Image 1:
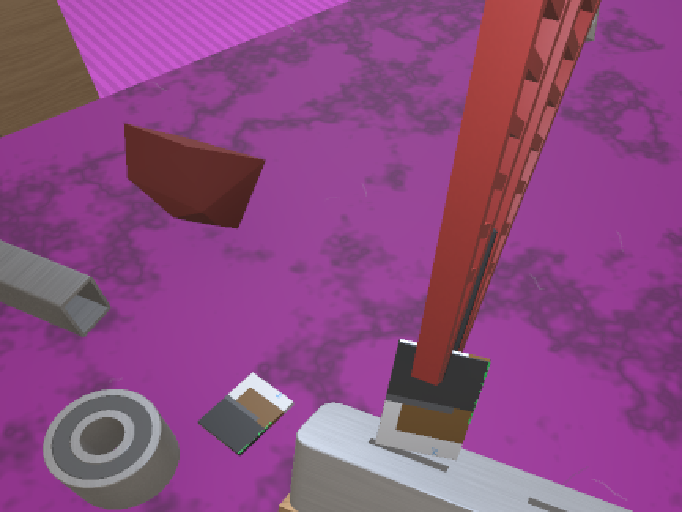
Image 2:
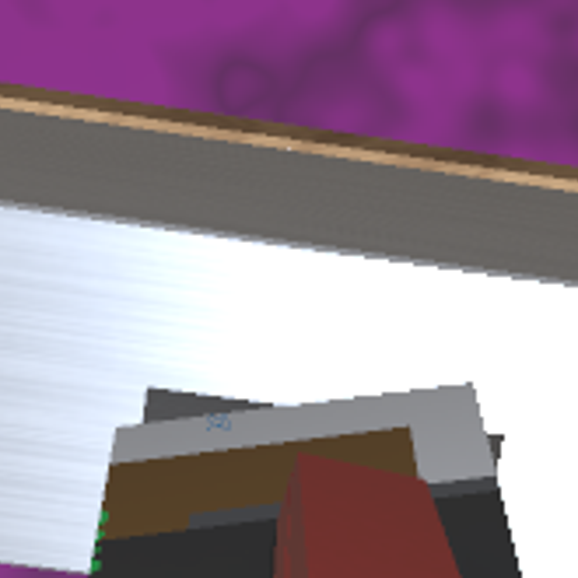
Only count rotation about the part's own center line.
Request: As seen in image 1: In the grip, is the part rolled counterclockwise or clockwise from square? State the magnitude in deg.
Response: Counterclockwise, 21°
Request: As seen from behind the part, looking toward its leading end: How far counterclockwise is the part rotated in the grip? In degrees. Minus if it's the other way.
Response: +21
